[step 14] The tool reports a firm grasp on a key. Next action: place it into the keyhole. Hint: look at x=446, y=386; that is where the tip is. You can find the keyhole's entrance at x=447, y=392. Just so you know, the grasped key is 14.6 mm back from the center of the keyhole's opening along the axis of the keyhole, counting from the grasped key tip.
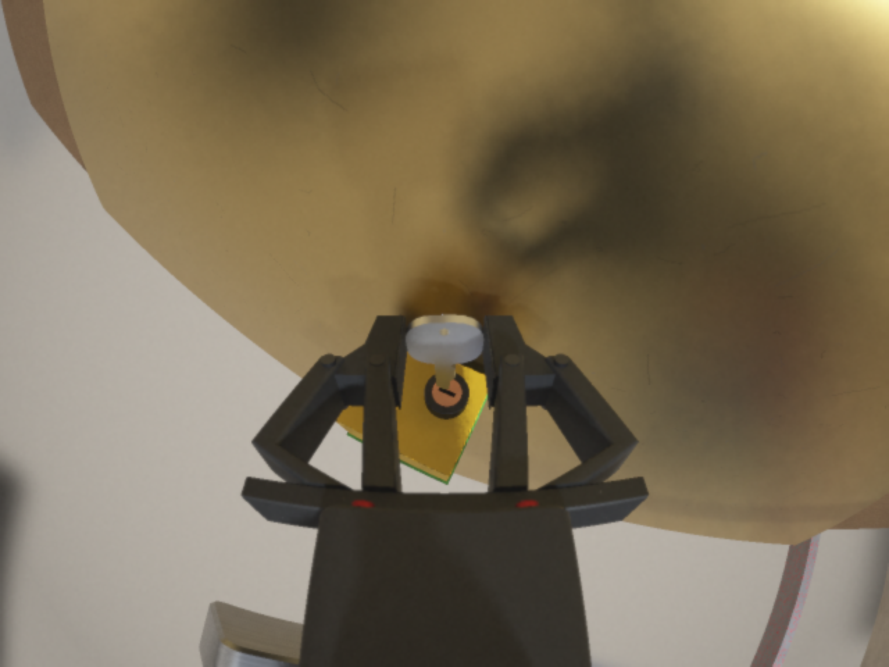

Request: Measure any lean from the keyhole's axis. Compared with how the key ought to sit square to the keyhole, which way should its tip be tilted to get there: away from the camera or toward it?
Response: Away from the camera

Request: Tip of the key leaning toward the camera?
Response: Yes

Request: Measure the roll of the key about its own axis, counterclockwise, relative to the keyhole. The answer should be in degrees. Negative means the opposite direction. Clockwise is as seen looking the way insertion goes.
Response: 25

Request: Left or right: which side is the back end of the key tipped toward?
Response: Left

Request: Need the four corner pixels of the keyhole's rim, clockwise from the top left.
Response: x=439, y=386, x=456, y=393, x=454, y=397, x=437, y=390

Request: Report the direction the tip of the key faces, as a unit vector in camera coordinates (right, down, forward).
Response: [0.02, 0.56, 0.83]

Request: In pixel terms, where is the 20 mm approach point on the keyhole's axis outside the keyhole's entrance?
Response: x=448, y=378

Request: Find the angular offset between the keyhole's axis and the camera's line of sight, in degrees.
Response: 17

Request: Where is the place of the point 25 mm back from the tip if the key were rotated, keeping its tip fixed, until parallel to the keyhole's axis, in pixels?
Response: x=448, y=366

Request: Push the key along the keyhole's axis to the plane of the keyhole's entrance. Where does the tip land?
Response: x=445, y=395
